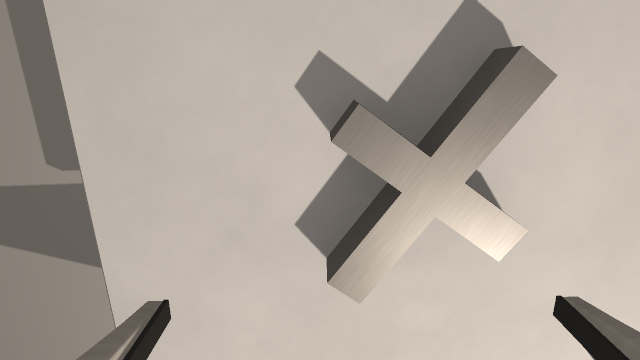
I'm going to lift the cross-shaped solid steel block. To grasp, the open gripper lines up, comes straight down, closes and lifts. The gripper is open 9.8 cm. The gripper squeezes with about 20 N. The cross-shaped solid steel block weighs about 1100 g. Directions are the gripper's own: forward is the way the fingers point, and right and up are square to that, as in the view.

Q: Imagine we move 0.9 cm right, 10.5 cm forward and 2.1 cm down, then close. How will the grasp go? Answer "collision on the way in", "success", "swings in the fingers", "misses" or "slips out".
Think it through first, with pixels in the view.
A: Open fingertips: (266, 224) and (447, 222)
Their height above the table: 1.6 cm
Way in: a finger hits the cross-shaped solid steel block at (457, 226).
Answer: collision on the way in

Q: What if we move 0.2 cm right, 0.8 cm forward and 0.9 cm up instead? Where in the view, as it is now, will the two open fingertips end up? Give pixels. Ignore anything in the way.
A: (185, 261) and (551, 257)

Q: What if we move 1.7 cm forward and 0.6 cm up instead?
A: (190, 255) and (522, 251)

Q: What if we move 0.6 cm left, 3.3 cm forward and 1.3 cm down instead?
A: (195, 282) and (475, 279)

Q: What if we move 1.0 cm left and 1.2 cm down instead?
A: (136, 348) and (506, 345)

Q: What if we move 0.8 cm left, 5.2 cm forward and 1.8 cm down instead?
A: (205, 268) and (448, 266)

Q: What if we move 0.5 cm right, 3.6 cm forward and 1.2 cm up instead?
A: (221, 211) and (510, 208)
